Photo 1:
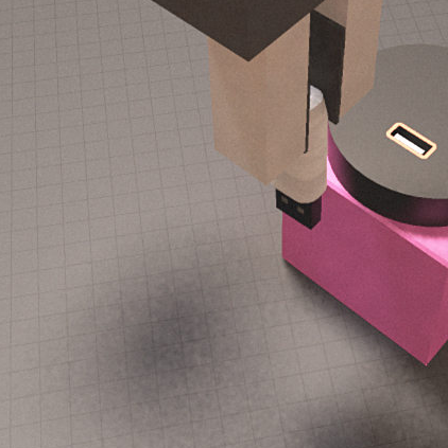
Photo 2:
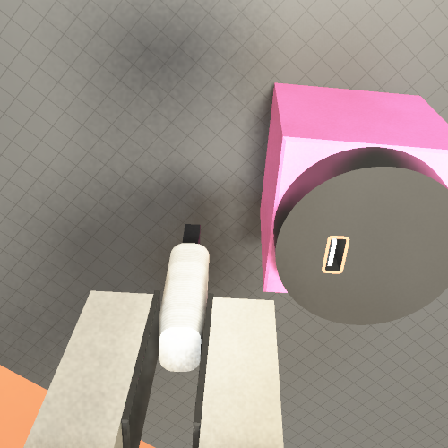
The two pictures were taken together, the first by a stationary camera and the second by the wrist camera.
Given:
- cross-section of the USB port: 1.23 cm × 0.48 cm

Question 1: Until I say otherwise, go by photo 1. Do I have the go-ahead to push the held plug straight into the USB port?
No. Tilt the held plug's rear end 2.1 degrees right and 4.3 degrees to the near side, pivoting on its leading end. Shift the held plug 28.6 mm right and 33.6 mm to the far side. Then guide it straight in.
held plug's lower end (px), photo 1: [298, 213]
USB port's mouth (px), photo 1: [411, 140]
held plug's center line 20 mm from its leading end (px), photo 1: [297, 162]
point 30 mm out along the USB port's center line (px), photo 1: [422, 68]
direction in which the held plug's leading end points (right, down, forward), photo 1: [0.00, 0.75, 0.66]
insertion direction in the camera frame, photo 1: [-0.03, 0.70, 0.71]
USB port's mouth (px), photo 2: [335, 255]
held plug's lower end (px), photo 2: [192, 242]
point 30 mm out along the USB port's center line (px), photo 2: [353, 325]
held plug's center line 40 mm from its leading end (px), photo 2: [181, 338]
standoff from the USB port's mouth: 5.7 mm
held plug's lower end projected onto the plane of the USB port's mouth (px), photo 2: [194, 231]
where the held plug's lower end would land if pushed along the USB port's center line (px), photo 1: [298, 226]
